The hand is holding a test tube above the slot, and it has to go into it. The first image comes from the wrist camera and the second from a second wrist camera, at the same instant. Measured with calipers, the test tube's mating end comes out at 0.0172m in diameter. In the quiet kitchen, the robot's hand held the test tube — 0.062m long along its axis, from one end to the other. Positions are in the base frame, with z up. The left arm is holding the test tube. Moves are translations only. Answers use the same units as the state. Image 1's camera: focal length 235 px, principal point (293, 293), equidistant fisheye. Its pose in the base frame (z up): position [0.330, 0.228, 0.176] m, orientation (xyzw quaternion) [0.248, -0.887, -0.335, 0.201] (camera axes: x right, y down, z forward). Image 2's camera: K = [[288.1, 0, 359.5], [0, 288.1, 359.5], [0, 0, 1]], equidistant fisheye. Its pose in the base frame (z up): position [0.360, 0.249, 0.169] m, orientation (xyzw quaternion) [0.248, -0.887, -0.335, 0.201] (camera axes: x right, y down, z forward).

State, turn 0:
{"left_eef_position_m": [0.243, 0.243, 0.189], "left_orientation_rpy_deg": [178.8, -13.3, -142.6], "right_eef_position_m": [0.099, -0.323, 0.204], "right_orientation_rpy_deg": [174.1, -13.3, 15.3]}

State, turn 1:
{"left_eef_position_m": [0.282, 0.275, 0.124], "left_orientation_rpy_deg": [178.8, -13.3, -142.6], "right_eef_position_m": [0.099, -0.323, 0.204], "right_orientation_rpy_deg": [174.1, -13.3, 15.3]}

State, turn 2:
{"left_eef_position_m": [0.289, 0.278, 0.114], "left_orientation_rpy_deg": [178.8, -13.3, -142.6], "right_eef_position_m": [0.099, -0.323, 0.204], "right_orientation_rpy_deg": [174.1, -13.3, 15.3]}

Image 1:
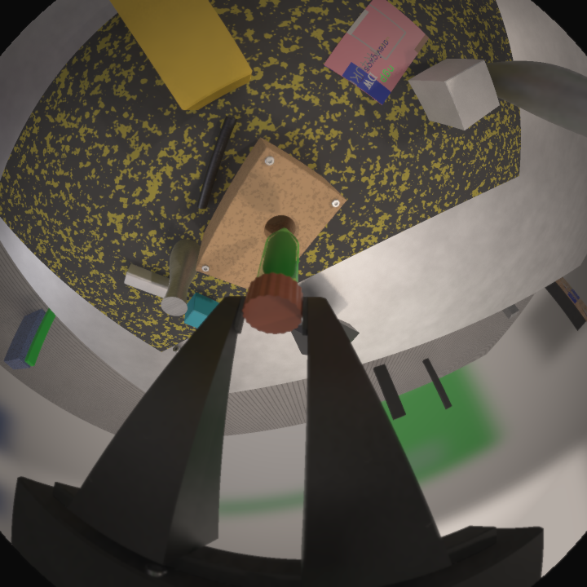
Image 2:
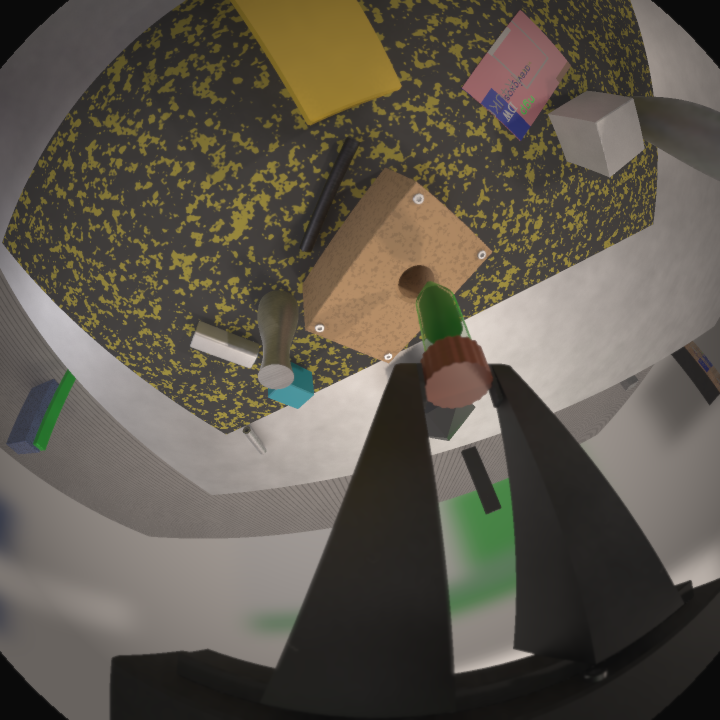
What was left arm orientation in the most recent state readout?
[178.8, -13.3, -142.6]
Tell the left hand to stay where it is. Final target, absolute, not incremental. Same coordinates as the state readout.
[0.289, 0.278, 0.114]
